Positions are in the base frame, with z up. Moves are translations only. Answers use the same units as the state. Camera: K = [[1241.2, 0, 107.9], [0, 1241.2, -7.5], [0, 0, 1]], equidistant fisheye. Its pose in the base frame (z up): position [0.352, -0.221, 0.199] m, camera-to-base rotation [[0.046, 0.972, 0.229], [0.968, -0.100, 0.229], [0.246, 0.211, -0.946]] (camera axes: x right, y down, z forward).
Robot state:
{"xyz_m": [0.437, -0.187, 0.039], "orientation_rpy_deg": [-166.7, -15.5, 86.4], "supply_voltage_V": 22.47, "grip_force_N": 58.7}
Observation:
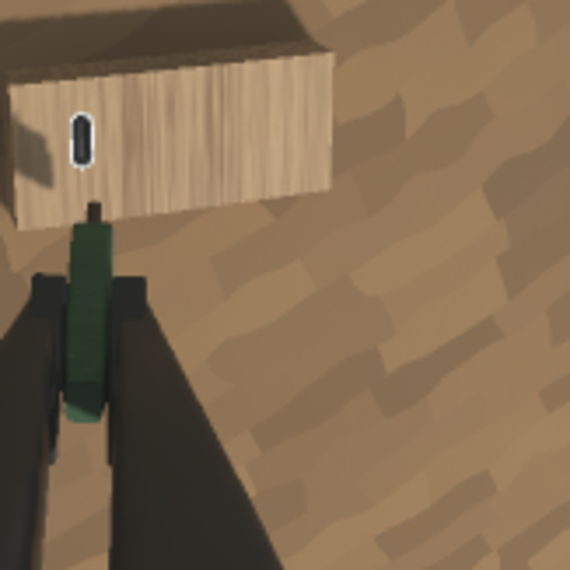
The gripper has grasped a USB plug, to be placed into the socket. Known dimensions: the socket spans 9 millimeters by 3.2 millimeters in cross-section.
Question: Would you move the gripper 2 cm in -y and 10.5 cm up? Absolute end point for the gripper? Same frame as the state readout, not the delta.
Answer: [0.437, -0.207, 0.144]

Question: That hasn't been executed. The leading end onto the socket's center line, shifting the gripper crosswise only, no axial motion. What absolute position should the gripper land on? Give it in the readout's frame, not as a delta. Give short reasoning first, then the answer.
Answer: Now at [0.437, -0.187, 0.039]
Move by [-0.011, 0.000, 0.000]
x: 0.437 - 0.011 = 0.426
y: -0.187 + 0.000 = -0.187
z: 0.039 + 0.000 = 0.039
So: [0.426, -0.187, 0.039]
